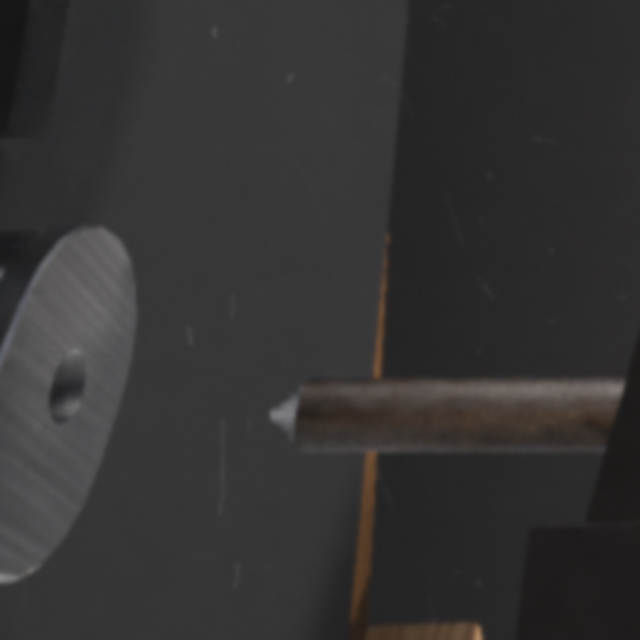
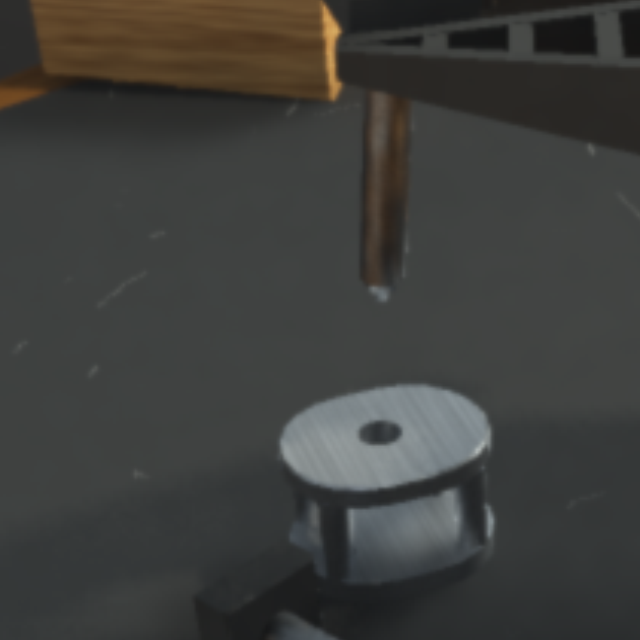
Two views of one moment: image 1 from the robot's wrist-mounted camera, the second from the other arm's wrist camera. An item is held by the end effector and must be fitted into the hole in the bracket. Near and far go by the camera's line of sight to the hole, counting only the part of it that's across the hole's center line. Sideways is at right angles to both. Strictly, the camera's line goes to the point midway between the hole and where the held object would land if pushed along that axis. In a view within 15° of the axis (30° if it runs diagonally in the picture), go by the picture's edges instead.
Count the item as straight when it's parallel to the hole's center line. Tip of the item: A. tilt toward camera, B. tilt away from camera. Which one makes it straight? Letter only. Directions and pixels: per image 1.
A

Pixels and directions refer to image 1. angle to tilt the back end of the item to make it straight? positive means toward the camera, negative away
-9°
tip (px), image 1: [274, 414]
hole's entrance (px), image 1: [68, 386]
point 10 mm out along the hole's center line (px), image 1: [165, 383]
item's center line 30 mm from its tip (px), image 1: [555, 412]
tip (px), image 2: [380, 297]
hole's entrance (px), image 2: [379, 433]
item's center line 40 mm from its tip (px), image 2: [391, 42]
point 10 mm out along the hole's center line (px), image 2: [374, 375]
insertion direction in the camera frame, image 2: [0.02, 0.78, 0.62]
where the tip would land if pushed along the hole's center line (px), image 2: [390, 421]
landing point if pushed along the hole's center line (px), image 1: [67, 421]
